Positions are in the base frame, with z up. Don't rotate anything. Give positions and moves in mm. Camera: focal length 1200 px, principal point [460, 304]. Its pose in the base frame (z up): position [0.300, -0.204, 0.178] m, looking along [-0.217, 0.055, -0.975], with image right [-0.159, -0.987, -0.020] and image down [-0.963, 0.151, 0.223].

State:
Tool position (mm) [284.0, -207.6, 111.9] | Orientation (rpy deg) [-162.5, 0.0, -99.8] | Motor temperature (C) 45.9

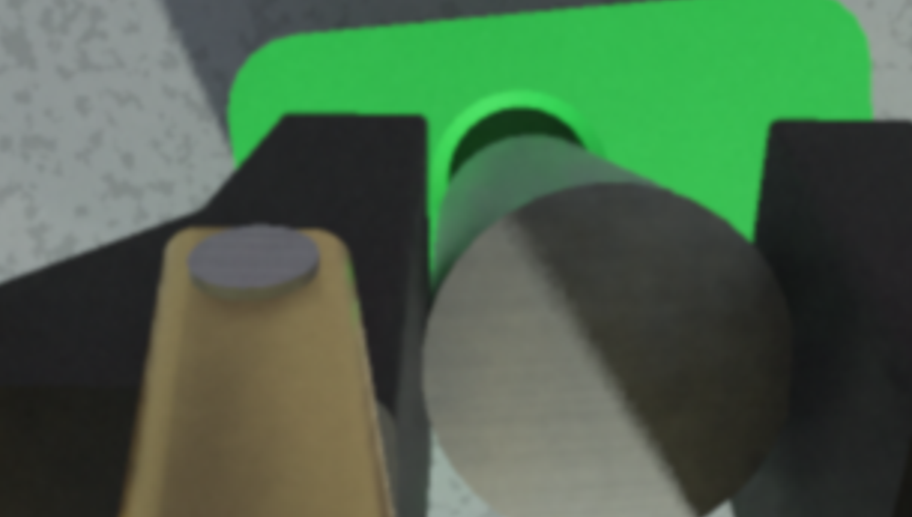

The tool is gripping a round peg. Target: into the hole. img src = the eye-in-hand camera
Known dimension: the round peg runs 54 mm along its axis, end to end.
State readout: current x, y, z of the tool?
[284.0, -207.6, 111.9]
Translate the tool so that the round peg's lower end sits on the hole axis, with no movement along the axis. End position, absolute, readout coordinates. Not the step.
[284.0, -207.6, 111.9]
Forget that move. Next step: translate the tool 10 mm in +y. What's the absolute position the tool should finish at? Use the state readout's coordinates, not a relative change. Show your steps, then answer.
Now at [284.0, -207.6, 111.9]
Move by [0.0, 10.0, 0.0]
x: 284.0 + 0.0 = 284.0
y: -207.6 + 10.0 = -197.6
z: 111.9 + 0.0 = 111.9
So: [284.0, -197.6, 111.9]
